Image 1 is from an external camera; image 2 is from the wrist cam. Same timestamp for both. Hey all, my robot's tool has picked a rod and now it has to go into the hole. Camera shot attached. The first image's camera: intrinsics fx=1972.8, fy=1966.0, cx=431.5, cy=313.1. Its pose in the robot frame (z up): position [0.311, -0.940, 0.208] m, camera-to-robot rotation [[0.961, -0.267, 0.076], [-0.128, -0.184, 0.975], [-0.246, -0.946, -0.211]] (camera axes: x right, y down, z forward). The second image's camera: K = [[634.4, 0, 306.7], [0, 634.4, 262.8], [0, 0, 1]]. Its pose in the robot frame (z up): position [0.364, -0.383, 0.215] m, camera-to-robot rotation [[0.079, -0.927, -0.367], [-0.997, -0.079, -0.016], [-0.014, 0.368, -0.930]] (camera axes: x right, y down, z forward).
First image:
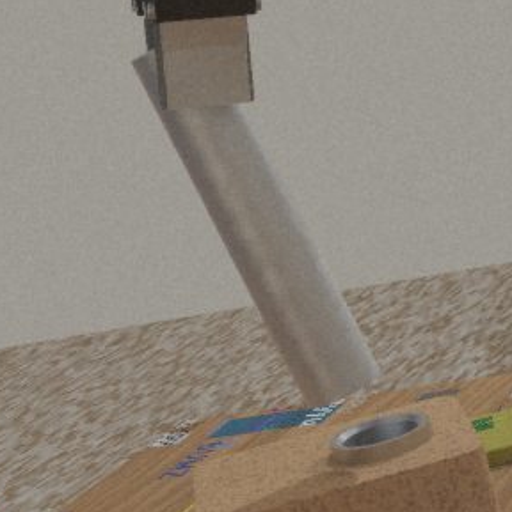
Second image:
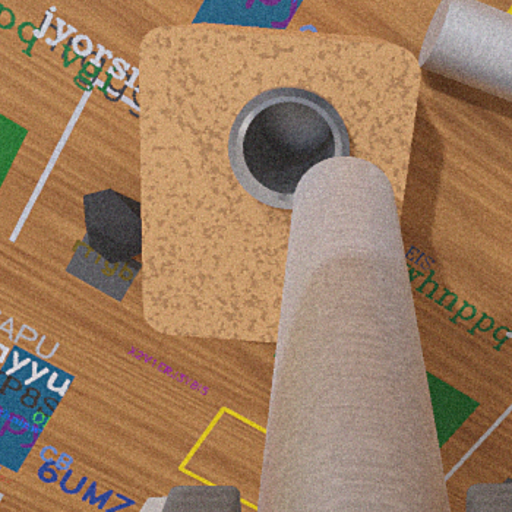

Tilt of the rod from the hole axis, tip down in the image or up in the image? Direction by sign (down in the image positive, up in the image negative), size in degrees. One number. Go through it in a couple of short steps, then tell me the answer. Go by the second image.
Tip at (344, 203)
50 mm back along its center line: (348, 346)
If it were straight, that would be at (357, 294)
The difference has a component of 55.2 px down in the image
At about 5.7 px/mm, that's 55.2 / 5.7 = 9.7 mm
Its rear end leans asin(9.7 / 50) = 11° that way, so its tip points up in the image
So: -11

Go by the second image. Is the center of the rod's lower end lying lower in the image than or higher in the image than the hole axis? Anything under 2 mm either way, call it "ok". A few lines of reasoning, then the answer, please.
Tip at (344, 203), hole at (288, 150)
Gap along the axis ≈ 18.5 mm
Pushed straight in, it lands at (341, 182)
Its miss has a component of 32.3 px down in the image
Scale that way ≈ 3.91 px/mm
Offset = 32.3 / 3.91 = 8.3 mm
So: Lower

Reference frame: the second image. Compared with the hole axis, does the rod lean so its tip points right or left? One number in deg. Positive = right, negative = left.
1

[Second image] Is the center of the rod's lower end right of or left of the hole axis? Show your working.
Tip at (344, 203), hole at (288, 150)
Gap along the axis ≈ 18.5 mm
Pushed straight in, it lands at (341, 182)
Its miss has a component of 52.5 px right
Scale that way ≈ 3.97 px/mm
Offset = 52.5 / 3.97 = 13.2 mm
So: Right
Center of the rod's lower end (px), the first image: (343, 388)
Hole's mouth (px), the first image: (379, 430)
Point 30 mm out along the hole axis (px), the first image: (353, 334)
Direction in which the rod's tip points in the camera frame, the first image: [0.43, 0.88, 0.22]
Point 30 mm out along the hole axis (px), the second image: (282, 179)
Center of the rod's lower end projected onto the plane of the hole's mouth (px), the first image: (360, 448)
